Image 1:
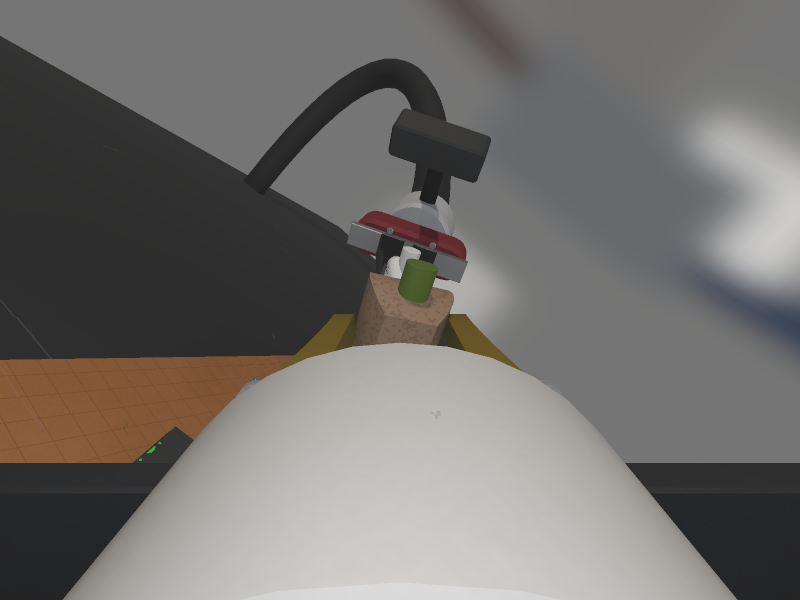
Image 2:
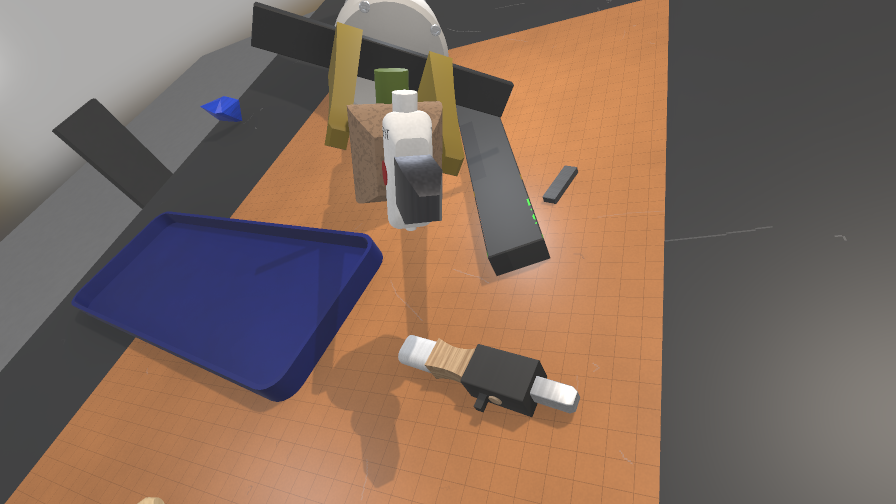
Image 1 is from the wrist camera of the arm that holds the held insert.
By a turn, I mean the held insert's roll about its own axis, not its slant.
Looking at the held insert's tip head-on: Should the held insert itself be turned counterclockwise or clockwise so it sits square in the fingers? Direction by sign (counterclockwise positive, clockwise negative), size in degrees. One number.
-16

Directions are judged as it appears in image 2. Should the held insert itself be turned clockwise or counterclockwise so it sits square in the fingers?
clockwise

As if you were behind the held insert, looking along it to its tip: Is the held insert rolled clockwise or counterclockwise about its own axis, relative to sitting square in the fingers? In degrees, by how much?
clockwise, 16 degrees

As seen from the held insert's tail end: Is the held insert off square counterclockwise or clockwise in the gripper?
clockwise
